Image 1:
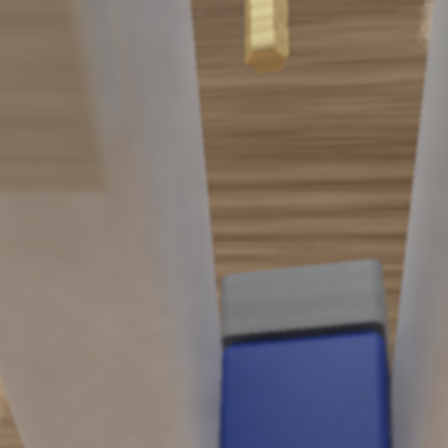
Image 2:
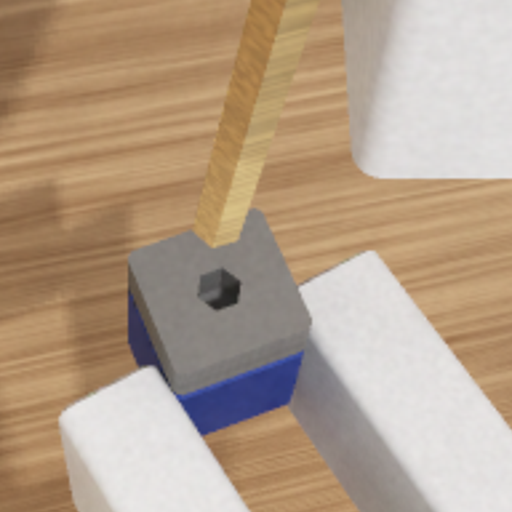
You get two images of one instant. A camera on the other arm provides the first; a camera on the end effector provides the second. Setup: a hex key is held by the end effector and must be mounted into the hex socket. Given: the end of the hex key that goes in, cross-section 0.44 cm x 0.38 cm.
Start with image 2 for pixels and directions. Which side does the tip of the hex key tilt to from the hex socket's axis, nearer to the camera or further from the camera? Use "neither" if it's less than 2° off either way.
Further
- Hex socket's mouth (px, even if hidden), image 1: x=309, y=312
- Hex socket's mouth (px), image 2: x=219, y=289
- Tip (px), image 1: x=267, y=60
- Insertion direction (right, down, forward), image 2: [0.01, 0.43, 0.90]
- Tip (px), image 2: x=217, y=224
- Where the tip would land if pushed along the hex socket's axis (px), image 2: x=203, y=338
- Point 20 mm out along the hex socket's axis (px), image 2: x=230, y=201
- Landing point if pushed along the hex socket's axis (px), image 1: x=266, y=288
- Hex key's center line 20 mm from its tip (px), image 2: x=244, y=134

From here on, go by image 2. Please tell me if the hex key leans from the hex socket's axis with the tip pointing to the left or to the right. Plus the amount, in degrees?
Left, 3°

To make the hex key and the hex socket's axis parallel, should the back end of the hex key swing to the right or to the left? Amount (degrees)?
Left, 3°
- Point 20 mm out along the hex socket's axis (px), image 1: x=307, y=139
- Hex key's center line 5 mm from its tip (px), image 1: x=266, y=17
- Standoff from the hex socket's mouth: 26 mm

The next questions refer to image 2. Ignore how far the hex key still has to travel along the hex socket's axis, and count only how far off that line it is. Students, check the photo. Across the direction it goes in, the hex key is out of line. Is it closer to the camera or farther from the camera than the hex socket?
Closer

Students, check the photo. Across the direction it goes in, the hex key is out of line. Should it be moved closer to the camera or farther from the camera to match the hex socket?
Farther
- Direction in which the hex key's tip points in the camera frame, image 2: [-0.03, 0.34, 0.94]

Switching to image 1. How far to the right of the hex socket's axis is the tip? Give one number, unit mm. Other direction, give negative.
-4

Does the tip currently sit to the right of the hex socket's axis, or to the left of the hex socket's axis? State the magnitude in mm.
Left, 4 mm
